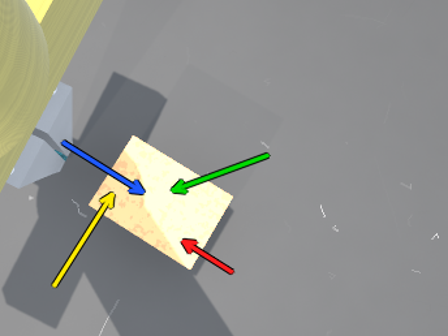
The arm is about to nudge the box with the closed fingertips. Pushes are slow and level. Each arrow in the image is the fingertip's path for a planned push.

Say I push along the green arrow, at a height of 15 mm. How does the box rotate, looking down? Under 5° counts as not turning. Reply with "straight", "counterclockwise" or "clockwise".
straight
